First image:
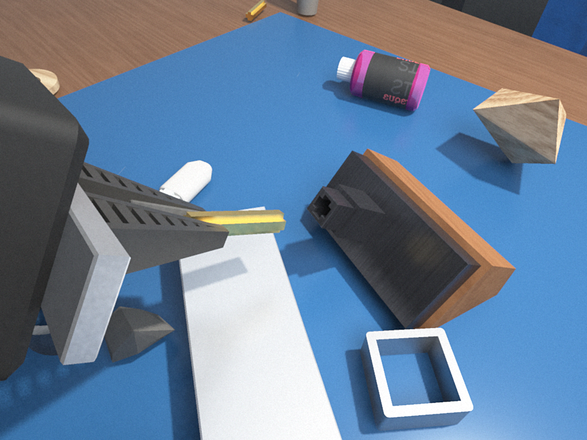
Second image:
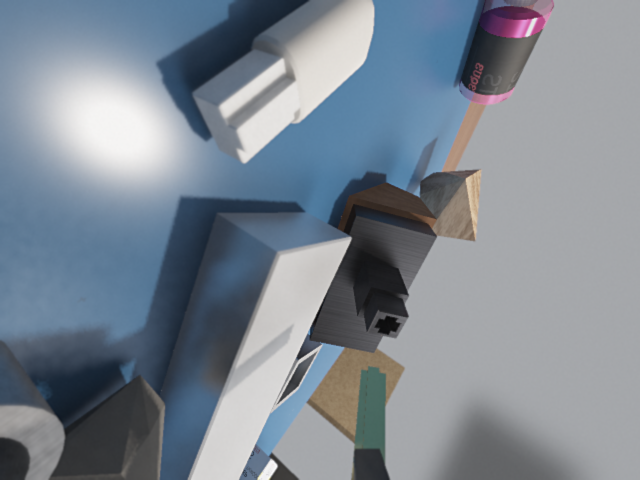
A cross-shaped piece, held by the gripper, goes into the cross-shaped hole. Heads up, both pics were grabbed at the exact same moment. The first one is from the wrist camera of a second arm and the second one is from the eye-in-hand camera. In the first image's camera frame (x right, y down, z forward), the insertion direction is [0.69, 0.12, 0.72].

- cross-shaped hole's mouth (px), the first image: (321, 206)
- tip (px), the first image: (279, 221)
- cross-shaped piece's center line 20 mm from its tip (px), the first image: (231, 223)
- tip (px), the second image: (372, 375)
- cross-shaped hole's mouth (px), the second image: (387, 325)
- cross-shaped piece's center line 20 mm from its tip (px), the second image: (369, 441)
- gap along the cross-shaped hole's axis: 19.9 mm
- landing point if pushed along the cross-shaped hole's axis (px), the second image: (364, 327)
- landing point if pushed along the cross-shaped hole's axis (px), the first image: (315, 227)
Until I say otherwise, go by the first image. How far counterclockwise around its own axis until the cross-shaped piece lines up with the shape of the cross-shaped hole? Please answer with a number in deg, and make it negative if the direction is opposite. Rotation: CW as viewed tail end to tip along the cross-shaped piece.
-16
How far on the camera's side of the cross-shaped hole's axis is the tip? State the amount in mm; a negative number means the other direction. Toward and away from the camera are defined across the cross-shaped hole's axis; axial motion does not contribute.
-1.3
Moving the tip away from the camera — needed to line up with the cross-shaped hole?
no
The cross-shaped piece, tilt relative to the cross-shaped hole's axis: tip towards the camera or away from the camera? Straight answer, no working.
towards
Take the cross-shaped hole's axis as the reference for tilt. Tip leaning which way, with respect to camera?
Toward the camera.
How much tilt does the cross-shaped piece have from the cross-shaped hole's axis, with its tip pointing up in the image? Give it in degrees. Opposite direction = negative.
10
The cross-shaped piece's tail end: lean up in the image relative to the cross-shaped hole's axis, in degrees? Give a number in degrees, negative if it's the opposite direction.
-10
